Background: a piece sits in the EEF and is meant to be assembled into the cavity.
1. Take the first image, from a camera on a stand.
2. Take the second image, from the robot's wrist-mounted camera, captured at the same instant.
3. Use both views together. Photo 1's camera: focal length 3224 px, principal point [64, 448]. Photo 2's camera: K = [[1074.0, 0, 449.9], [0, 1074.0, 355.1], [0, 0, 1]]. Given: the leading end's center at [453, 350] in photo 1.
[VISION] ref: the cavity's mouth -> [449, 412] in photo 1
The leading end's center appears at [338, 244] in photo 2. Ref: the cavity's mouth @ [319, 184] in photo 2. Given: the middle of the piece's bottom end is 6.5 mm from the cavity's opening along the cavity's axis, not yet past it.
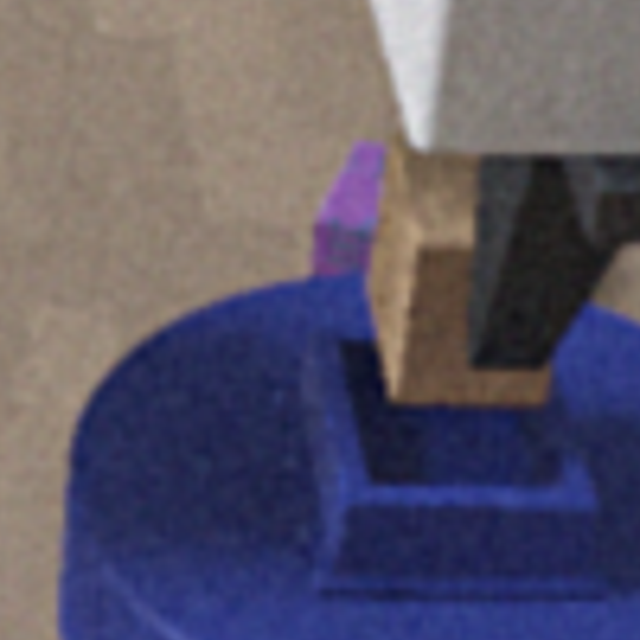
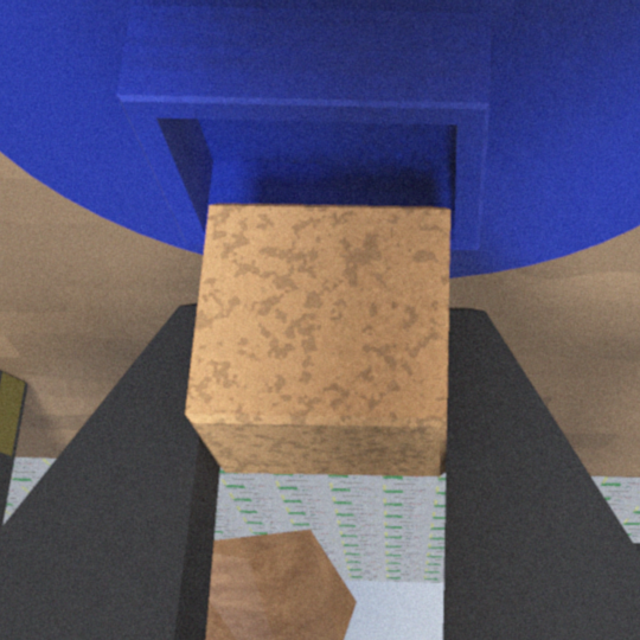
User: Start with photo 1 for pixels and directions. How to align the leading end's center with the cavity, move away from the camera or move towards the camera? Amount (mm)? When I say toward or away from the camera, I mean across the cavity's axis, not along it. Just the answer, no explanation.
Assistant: 2.1 mm towards
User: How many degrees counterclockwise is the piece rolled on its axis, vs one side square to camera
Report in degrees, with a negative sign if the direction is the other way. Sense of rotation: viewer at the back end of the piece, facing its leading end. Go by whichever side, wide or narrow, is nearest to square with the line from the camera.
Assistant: 13.7
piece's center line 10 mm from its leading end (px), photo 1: [465, 271]
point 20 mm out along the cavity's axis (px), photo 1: [474, 255]
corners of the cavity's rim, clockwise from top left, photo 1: [336, 340], [525, 342], [569, 488], [368, 486]
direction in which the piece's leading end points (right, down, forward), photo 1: [-0.05, 0.80, 0.59]
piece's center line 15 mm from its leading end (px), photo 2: [328, 394]
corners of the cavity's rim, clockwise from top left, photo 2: [155, 117], [457, 124], [454, 239], [204, 233]
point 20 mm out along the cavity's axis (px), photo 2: [304, 377]
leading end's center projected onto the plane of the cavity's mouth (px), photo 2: [342, 184]
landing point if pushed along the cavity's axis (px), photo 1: [445, 400]
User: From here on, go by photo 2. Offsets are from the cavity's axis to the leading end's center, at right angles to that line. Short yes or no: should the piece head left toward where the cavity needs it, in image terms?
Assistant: Yes
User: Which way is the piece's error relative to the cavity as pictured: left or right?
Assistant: Right
